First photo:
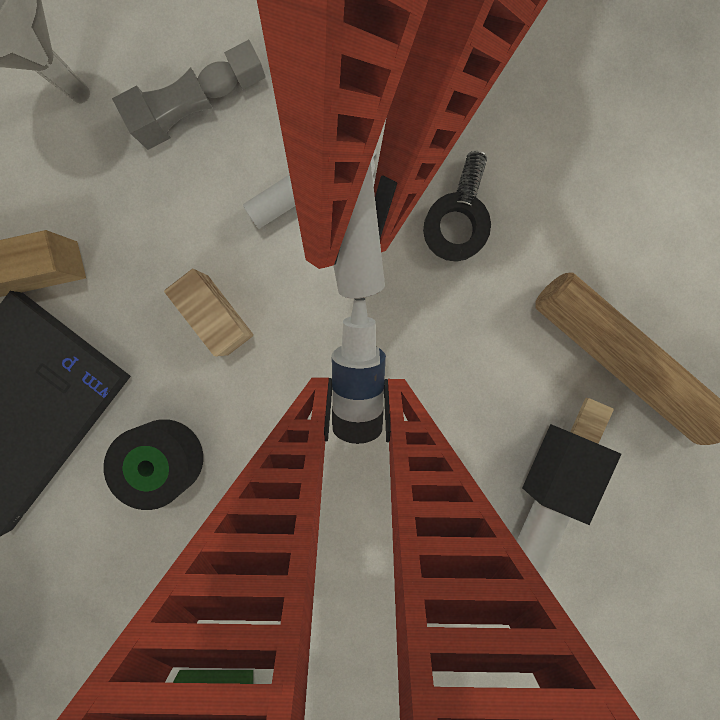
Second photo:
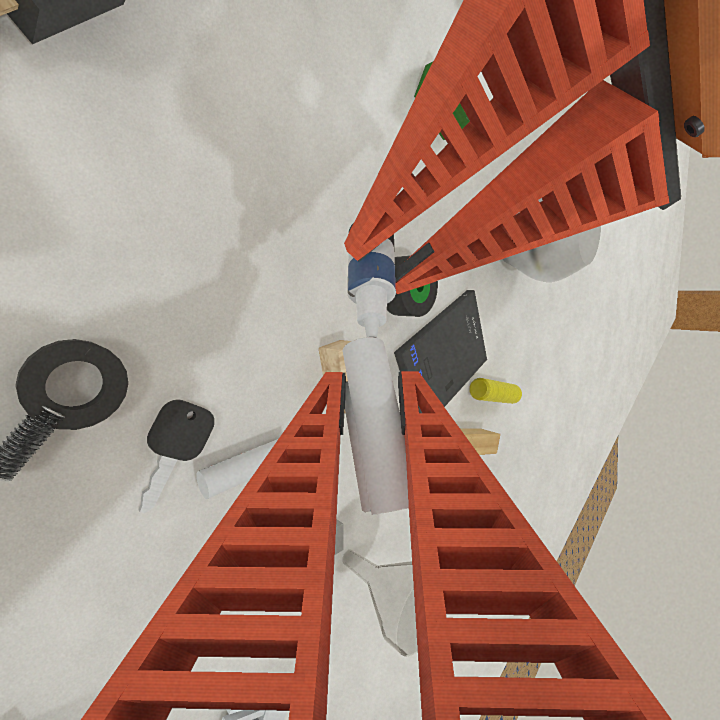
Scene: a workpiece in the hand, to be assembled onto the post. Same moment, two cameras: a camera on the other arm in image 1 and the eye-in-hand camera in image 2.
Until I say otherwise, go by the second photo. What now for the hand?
Tilt the workpiece's rear end 10.6° left and 3.5° to the near side, pivoting on its leading end. Shift the workpiece 2.6 mm right and 1.4 mm to the near side. Then slide it straight on.
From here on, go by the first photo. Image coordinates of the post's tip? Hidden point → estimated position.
(359, 298)
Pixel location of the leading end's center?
(361, 288)
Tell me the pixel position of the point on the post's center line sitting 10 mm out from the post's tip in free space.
(360, 260)
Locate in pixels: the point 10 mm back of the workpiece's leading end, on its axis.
(356, 252)
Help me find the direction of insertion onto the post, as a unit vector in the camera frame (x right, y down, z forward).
[-0.02, 0.89, 0.46]
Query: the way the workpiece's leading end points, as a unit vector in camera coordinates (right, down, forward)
[0.14, 0.82, 0.55]
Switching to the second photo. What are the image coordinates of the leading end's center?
(363, 346)
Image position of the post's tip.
(371, 338)
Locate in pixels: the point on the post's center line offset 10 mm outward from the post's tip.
(372, 369)
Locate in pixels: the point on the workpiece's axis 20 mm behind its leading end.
(376, 410)
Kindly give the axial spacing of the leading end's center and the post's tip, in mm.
1.9
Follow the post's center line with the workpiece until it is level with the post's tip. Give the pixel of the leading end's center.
(363, 341)
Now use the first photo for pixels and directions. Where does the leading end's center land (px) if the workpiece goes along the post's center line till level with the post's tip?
(361, 295)
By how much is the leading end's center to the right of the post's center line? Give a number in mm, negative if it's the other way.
+0.5
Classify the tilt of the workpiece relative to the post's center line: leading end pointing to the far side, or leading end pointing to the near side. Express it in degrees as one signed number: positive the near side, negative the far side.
-6.2
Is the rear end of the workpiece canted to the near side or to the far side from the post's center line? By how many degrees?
6.2° to the near side
